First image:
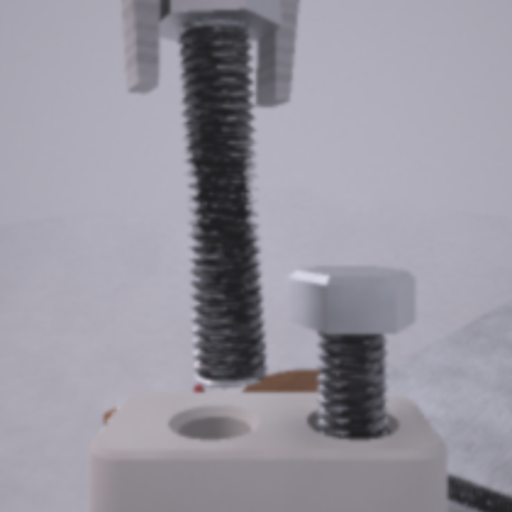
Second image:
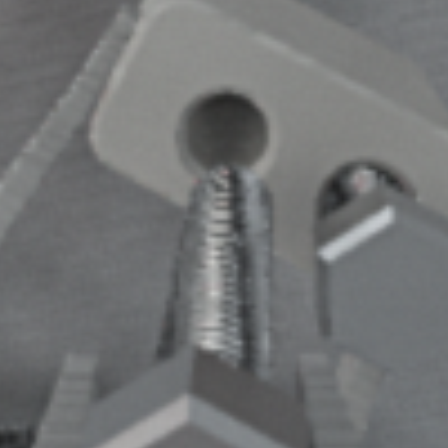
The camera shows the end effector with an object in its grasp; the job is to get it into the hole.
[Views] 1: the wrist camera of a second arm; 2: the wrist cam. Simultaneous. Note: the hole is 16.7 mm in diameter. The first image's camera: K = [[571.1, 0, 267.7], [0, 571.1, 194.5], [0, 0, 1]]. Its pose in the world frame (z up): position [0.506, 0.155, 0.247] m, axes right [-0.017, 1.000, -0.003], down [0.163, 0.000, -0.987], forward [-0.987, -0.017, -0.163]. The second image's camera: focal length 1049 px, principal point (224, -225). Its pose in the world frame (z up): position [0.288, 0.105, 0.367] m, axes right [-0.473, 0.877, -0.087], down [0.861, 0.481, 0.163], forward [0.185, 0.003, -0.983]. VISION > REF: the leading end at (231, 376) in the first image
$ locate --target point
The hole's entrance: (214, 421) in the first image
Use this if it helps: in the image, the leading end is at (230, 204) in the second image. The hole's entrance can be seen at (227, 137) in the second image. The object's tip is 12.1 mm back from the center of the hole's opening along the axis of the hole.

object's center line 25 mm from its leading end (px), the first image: (225, 259)
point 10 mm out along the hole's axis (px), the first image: (214, 376)
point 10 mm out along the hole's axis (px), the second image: (227, 156)
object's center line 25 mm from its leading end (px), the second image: (223, 267)
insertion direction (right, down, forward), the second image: [0.00, 0.00, 1.00]
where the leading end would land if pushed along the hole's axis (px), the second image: (229, 179)
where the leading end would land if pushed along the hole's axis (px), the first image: (231, 433)
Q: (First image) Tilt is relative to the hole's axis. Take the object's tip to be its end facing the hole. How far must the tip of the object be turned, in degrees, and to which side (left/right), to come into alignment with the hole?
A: 3 degrees, left
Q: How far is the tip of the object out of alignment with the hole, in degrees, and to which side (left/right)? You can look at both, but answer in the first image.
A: 3 degrees, right
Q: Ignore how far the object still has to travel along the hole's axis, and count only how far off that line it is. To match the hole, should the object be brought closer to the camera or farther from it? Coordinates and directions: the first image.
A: Farther
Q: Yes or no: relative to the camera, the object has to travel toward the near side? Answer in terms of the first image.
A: No
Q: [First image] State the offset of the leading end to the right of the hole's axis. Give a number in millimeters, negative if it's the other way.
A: +4
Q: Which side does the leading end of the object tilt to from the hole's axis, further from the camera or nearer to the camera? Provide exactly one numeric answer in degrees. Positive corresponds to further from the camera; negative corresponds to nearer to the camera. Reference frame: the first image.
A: +1
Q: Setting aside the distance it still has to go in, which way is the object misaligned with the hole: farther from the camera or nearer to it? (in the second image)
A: Farther
